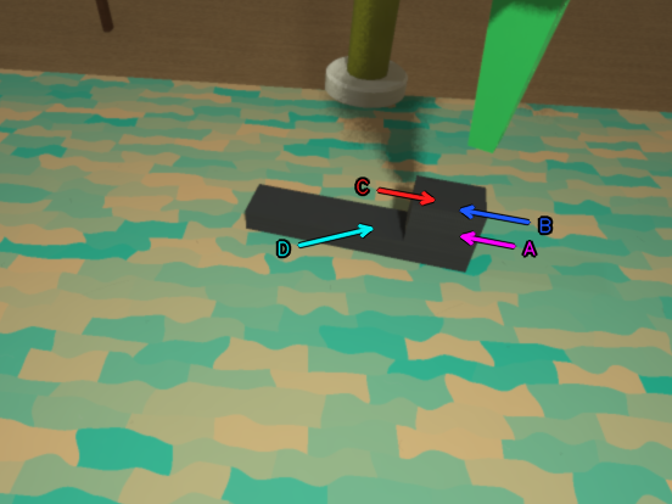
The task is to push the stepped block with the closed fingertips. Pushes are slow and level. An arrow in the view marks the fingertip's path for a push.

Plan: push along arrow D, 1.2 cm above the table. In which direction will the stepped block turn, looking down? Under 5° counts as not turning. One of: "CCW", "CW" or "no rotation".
CW
